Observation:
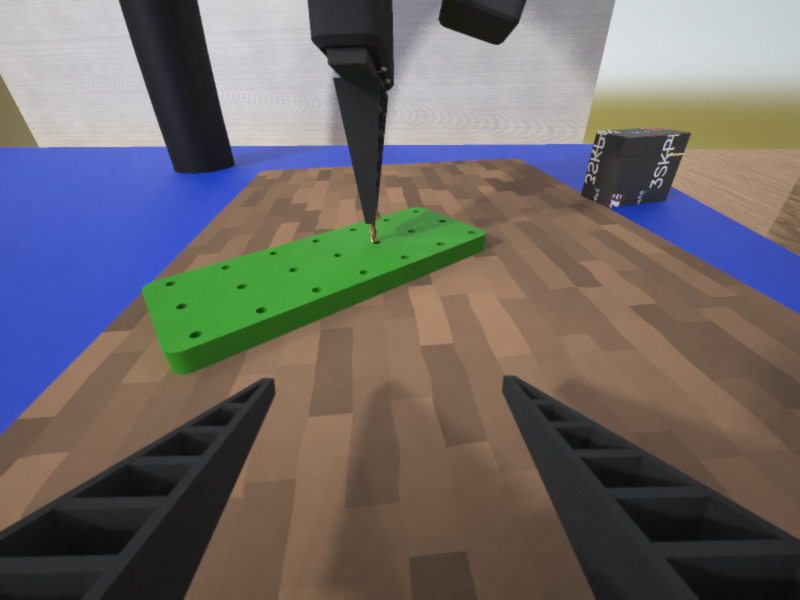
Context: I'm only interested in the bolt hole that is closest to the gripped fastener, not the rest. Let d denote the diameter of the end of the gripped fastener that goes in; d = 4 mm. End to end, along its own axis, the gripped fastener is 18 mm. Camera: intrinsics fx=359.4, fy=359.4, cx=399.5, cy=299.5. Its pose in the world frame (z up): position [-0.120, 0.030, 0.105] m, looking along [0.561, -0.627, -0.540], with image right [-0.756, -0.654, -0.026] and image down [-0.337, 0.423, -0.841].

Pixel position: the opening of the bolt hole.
[377, 242]

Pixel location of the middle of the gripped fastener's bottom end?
[374, 241]

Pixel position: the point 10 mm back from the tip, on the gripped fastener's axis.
[373, 226]

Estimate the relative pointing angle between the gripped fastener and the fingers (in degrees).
10 degrees

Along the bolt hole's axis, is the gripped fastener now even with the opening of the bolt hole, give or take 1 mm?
Yes

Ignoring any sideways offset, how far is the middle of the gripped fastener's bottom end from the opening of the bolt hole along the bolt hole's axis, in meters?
0.0002 m

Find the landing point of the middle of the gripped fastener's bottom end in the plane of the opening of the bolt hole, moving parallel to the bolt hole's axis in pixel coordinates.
[374, 241]

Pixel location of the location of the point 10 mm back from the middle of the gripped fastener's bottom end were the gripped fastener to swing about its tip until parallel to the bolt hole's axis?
[373, 226]

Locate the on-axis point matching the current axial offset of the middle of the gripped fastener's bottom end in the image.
[377, 242]

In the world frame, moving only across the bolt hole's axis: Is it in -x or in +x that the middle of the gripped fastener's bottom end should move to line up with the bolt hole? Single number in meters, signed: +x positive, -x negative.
-0.0027

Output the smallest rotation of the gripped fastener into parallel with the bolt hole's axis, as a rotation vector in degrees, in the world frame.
[0, 0, 0]

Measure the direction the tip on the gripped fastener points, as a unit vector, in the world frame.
[0.00, 0.00, -1.00]

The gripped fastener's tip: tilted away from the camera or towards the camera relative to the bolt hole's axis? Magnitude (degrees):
Hard to tell from this view: somewhere between 11 degrees towards and 22 degrees away. A closer look or another angle would help.

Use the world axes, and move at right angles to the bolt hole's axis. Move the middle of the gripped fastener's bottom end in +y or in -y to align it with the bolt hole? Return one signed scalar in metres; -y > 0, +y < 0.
-0.0002
